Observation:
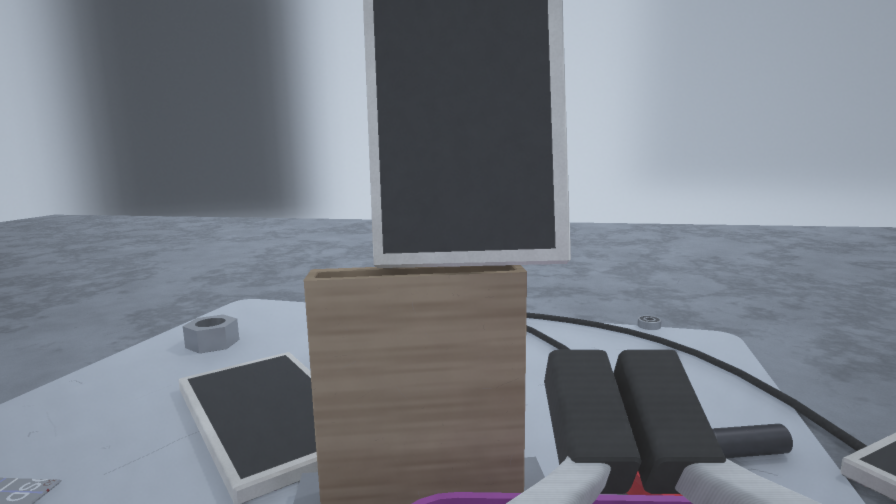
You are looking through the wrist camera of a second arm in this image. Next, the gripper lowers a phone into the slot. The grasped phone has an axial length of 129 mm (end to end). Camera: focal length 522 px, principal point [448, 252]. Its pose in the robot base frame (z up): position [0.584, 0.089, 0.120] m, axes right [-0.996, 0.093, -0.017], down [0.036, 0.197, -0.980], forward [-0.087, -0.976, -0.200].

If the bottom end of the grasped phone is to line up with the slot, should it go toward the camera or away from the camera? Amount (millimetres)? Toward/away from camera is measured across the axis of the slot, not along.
away, 6.0 mm

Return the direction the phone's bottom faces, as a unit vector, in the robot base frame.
[0.00, 0.18, -0.98]

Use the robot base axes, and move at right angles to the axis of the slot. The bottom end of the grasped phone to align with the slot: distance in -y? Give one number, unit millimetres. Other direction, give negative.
7.4

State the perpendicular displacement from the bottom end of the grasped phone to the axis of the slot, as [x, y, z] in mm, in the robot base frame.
[17.6, -7.4, 0.0]

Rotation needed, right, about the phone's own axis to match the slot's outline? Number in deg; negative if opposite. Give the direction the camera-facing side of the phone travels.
21

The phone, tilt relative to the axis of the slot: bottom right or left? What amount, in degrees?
right, 1°

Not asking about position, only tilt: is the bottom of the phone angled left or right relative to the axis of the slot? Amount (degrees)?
right, 1°

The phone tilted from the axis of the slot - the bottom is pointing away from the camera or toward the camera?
toward

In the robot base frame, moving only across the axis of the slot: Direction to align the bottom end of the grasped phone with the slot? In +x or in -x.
+x
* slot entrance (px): [416, 270]
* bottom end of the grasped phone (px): [468, 265]
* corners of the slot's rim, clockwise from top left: [318, 270], [510, 263], [516, 270], [313, 278]
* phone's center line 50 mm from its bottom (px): [463, 118]
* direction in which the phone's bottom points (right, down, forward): [0.04, 1.00, 0.02]
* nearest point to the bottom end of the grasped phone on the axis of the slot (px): [416, 262]
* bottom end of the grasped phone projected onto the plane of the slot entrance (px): [468, 273]
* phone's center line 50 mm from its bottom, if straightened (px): [467, 114]
